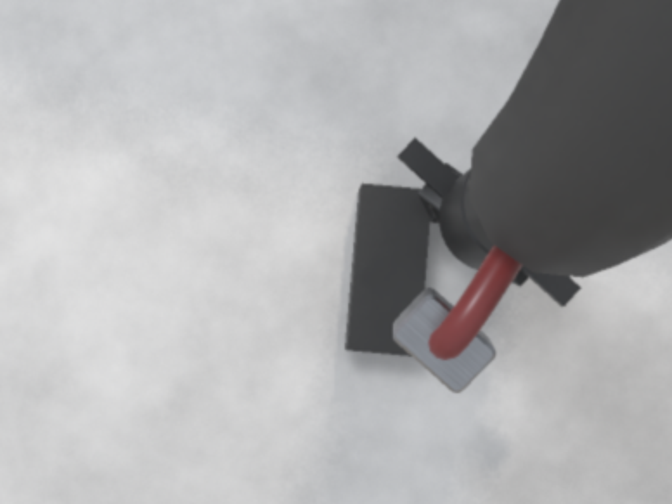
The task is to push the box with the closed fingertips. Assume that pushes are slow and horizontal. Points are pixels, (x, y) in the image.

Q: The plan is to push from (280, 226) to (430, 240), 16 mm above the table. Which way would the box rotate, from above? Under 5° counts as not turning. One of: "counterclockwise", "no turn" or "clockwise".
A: clockwise
